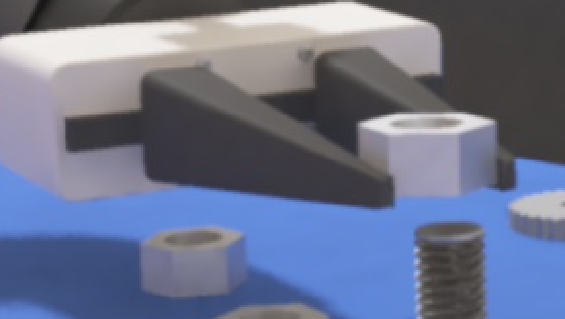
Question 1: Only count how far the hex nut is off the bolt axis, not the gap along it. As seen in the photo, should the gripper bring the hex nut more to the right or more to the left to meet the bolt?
It should bring it more to the right.
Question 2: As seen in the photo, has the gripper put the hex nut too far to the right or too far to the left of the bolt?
It has put it too far to the left.
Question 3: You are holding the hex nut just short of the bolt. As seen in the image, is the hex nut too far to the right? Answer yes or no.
No
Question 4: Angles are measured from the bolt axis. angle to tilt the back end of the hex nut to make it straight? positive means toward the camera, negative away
+2°
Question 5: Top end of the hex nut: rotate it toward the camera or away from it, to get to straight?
Toward
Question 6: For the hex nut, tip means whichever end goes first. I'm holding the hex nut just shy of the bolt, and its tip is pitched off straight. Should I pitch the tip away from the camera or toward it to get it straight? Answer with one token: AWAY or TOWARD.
AWAY
